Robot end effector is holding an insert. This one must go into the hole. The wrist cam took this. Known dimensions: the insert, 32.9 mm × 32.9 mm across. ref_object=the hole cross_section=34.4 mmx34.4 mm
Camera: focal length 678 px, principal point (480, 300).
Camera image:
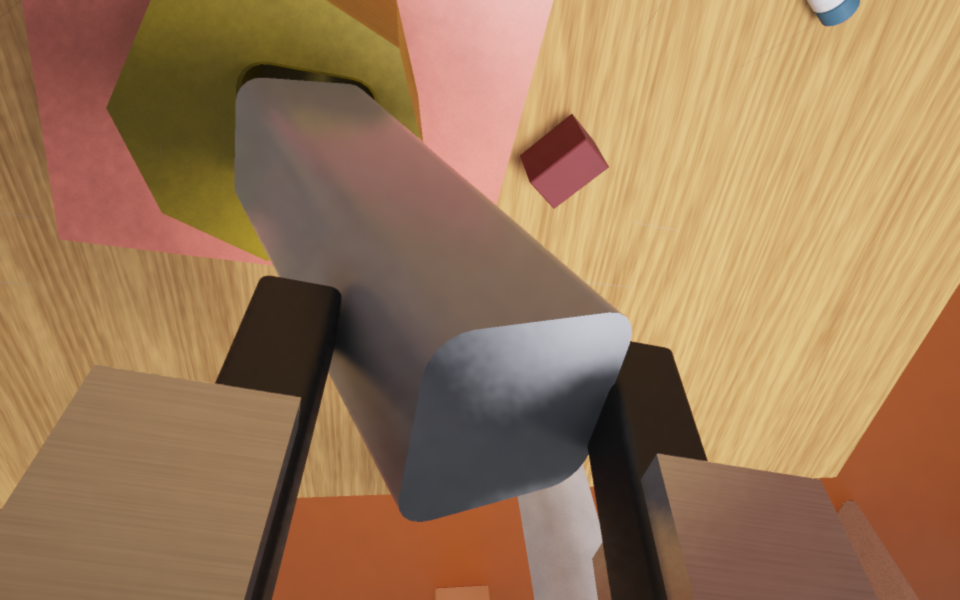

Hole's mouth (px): (306, 136)
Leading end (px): (302, 146)
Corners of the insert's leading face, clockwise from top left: (236, 75), (371, 85), (357, 205), (233, 207)
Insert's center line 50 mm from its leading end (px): (372, 235)
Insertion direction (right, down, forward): [-0.11, -0.61, 0.79]
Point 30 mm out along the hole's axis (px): (294, 189)
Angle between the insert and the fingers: 28°
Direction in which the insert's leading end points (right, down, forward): [-0.47, -0.52, 0.72]
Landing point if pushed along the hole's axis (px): (307, 126)
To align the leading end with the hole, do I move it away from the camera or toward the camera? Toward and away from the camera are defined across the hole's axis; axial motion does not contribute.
Away
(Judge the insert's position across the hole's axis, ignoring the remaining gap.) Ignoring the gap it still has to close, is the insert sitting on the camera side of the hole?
Yes
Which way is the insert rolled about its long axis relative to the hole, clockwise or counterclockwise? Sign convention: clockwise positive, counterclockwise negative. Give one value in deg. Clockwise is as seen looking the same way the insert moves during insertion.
0
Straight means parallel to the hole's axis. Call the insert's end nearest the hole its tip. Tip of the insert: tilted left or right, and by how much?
Left by 19°
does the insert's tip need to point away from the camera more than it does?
no
